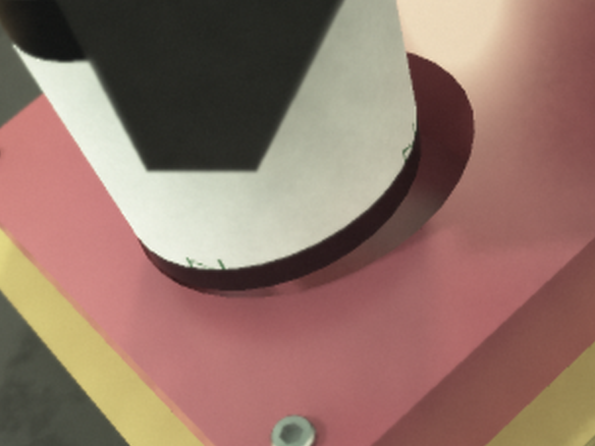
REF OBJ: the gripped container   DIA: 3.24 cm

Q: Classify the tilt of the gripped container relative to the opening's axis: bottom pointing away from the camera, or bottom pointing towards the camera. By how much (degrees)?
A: 0°

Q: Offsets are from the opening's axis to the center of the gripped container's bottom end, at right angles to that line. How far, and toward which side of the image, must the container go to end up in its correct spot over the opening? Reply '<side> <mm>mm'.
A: right 2.6mm

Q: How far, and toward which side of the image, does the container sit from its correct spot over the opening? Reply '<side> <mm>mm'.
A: left 2.6mm

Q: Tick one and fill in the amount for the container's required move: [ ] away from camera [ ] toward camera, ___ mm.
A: Away from camera, 4.8 mm

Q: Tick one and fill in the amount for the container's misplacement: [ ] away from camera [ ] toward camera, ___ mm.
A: Toward camera, 4.8 mm
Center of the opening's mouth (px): (290, 160)
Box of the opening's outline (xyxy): [135, 46, 473, 297]
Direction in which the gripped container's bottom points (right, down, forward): [0.37, 0.53, 0.77]
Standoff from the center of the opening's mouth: 0.8 mm
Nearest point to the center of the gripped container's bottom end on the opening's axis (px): (289, 155)
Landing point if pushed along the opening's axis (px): (279, 194)
